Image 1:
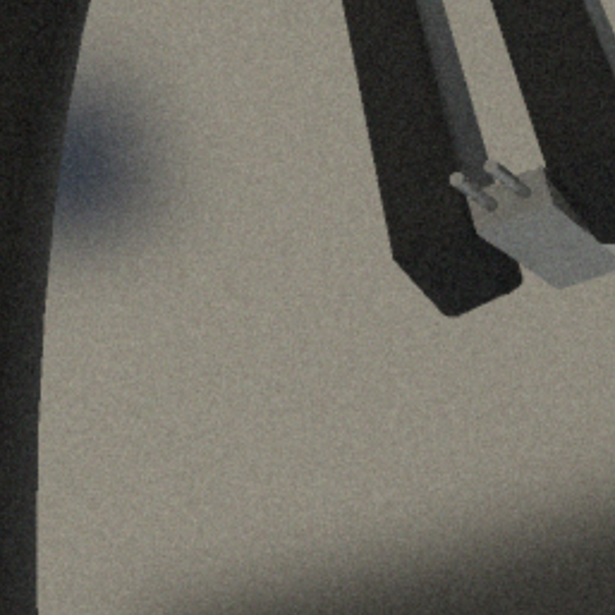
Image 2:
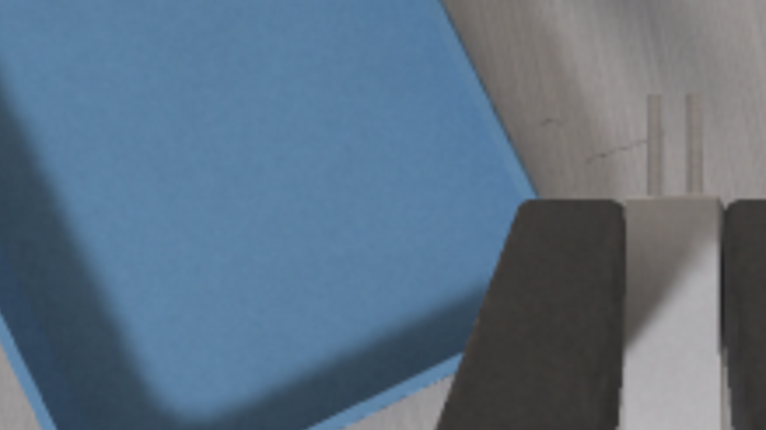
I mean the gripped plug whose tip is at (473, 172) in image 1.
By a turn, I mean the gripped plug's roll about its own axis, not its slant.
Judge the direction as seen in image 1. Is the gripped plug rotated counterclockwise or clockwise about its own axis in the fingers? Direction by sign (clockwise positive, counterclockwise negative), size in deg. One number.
6.8
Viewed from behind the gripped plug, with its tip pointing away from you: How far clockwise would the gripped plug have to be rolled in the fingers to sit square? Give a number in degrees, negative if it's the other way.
6.8
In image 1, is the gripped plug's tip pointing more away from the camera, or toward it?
Toward
